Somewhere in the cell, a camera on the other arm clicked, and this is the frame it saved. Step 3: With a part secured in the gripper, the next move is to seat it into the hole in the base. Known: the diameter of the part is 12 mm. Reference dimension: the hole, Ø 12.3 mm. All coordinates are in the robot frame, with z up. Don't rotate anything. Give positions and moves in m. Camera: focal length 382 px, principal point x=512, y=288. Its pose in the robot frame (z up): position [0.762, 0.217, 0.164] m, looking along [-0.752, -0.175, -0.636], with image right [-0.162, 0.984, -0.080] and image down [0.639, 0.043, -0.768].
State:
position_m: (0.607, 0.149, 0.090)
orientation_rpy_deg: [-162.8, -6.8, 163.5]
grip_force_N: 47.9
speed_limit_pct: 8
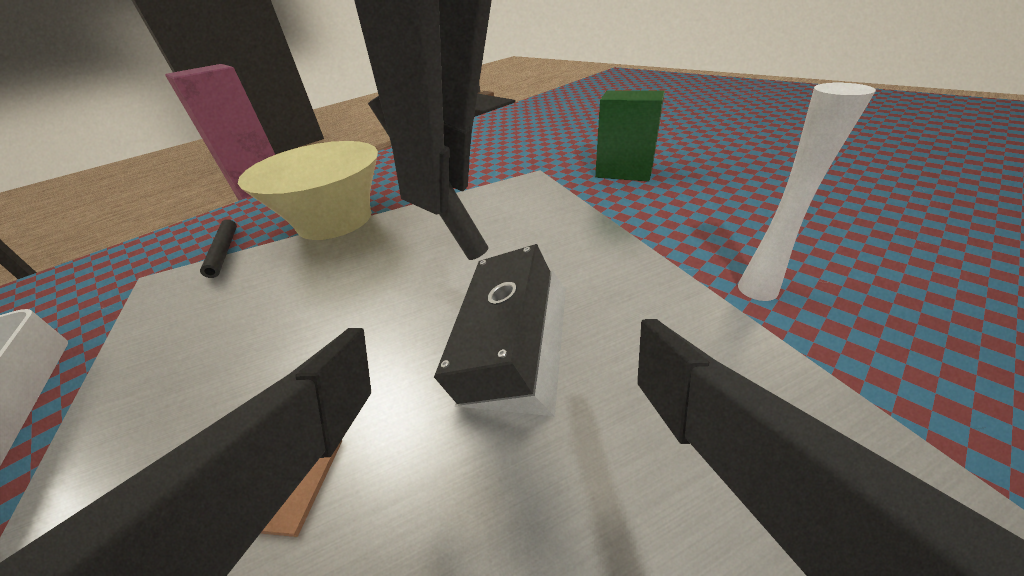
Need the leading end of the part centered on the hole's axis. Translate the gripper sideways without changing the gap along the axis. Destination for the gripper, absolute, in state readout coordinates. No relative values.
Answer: (0.607, 0.149, 0.090)
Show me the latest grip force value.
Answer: 47.9 N
